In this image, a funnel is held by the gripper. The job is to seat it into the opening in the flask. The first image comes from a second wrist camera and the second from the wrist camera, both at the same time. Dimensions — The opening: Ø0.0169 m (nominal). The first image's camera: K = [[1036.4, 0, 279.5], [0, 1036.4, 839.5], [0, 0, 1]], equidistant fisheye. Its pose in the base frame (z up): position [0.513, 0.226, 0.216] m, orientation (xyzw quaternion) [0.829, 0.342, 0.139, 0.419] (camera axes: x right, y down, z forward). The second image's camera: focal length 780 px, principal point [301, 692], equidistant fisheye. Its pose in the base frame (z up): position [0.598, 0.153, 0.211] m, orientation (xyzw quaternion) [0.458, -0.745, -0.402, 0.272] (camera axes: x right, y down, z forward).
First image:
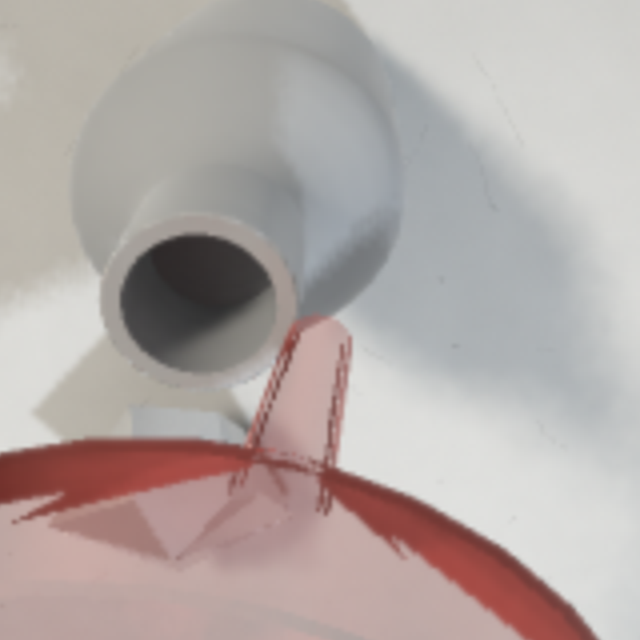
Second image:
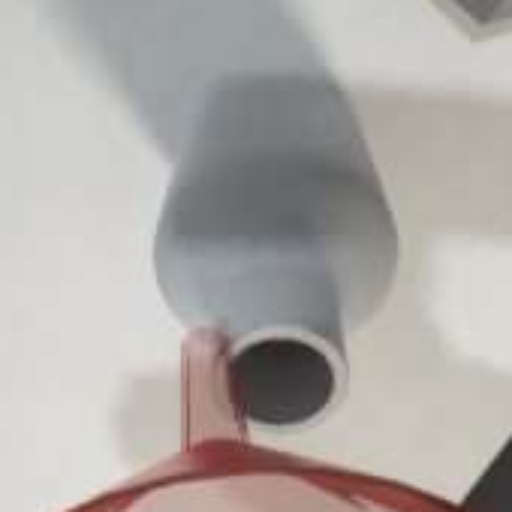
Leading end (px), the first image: [319, 343]
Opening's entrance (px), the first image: [198, 305]
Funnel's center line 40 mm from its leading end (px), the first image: [259, 581]
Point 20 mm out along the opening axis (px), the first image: [171, 388]
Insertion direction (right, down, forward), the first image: [0.06, -0.79, 0.61]
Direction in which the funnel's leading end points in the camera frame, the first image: [0.14, -0.82, 0.56]
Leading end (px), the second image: [205, 347]
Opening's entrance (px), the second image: [279, 383]
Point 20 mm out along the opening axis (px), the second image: [282, 467]
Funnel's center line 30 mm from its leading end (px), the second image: [218, 476]
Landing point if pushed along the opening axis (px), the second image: [205, 342]
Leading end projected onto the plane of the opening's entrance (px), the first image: [319, 338]
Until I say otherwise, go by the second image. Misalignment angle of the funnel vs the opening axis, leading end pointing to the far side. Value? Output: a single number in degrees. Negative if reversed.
2
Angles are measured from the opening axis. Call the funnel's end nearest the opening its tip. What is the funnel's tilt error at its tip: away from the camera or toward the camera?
The tip is off by 2° away from the camera.
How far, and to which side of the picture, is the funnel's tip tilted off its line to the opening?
6° to the left
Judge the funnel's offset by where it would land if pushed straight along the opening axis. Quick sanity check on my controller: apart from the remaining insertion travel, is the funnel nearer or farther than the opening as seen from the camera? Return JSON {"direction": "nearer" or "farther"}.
{"direction": "nearer"}
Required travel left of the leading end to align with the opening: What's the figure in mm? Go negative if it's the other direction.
-11.3
